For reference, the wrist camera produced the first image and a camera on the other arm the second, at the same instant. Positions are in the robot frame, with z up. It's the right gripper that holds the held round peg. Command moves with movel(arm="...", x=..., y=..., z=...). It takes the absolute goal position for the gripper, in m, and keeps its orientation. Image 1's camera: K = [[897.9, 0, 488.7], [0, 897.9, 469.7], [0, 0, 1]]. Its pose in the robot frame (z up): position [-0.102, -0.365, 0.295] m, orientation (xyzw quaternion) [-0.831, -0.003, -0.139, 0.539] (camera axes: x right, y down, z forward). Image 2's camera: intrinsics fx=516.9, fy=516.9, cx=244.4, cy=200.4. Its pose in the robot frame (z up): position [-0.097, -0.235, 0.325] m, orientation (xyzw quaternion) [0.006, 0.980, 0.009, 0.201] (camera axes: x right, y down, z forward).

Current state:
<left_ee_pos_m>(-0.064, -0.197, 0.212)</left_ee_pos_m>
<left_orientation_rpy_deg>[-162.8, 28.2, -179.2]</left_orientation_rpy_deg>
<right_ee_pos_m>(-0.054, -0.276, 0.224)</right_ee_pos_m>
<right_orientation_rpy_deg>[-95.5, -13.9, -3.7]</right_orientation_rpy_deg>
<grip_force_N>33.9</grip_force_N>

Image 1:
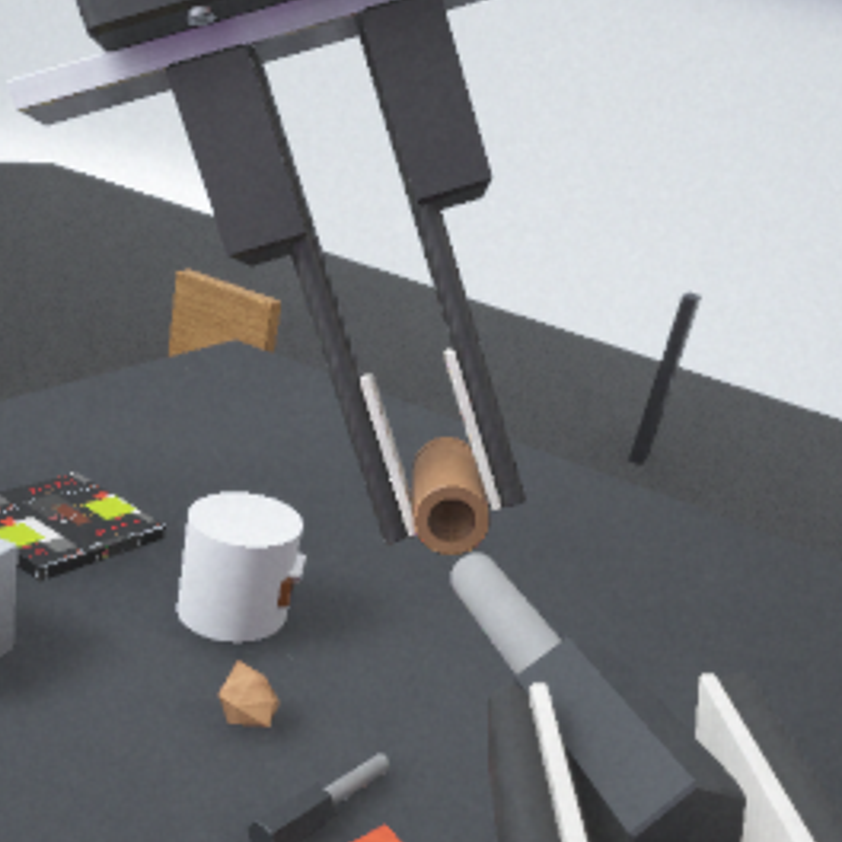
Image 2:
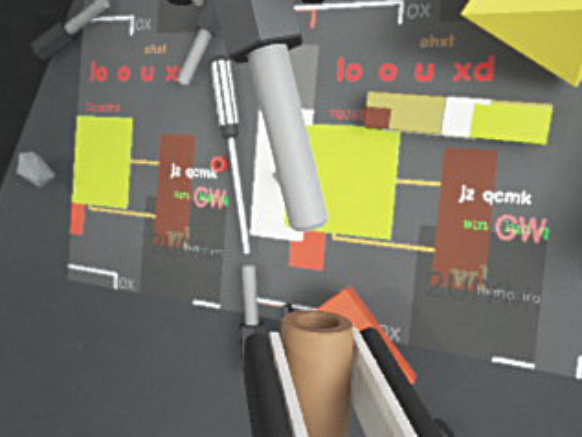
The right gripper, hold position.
movel(arm="right", x=-0.054, y=-0.276, z=0.224)
